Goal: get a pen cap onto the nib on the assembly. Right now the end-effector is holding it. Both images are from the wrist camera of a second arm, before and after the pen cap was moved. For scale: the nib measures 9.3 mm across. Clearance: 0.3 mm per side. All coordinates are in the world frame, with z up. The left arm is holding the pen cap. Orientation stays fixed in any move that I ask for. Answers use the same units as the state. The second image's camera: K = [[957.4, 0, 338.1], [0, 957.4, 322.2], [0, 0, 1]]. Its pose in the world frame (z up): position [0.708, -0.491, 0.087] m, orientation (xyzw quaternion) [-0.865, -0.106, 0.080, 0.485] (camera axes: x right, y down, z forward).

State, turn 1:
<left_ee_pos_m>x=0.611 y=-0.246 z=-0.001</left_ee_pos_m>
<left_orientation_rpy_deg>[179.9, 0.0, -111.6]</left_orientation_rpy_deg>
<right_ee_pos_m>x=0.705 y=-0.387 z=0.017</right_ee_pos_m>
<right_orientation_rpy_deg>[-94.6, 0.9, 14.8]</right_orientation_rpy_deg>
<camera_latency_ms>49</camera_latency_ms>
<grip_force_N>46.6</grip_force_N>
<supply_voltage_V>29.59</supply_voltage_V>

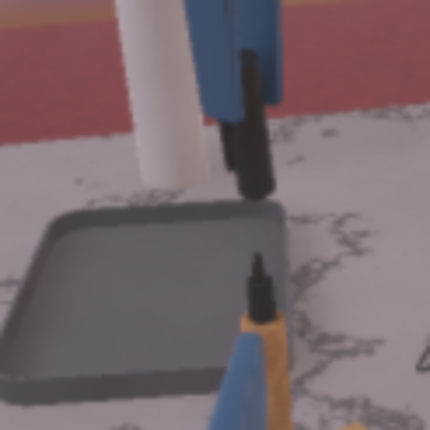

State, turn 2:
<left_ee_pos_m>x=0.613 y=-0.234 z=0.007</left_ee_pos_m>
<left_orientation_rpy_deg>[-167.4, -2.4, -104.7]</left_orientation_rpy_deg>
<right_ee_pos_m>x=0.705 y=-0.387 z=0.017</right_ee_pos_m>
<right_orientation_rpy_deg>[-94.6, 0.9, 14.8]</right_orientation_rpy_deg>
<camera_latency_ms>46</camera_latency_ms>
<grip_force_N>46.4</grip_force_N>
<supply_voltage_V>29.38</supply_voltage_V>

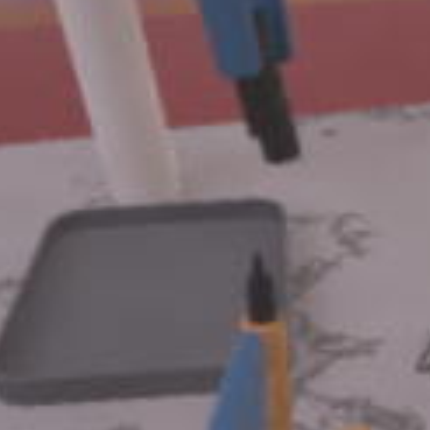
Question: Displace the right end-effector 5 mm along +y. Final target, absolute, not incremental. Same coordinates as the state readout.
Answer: x=0.705 y=-0.382 z=0.017
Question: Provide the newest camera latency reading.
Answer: 46 ms
